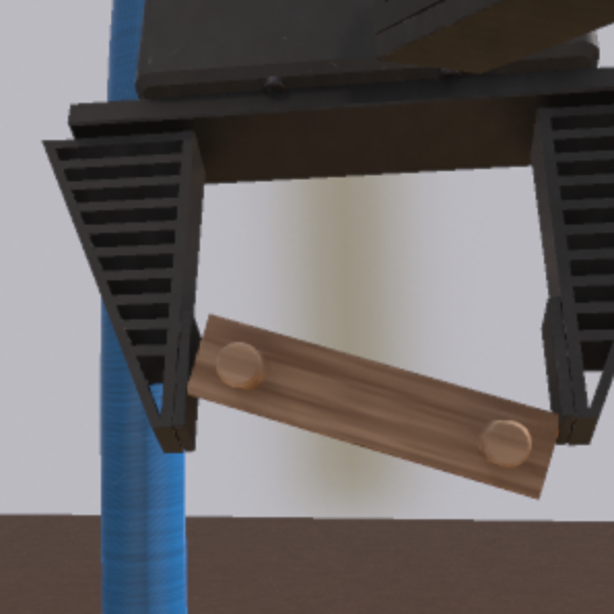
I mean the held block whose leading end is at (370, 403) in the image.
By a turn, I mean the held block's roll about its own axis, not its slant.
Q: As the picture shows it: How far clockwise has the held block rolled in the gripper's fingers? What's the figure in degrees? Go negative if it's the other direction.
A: +18
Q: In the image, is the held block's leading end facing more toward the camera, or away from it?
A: Toward
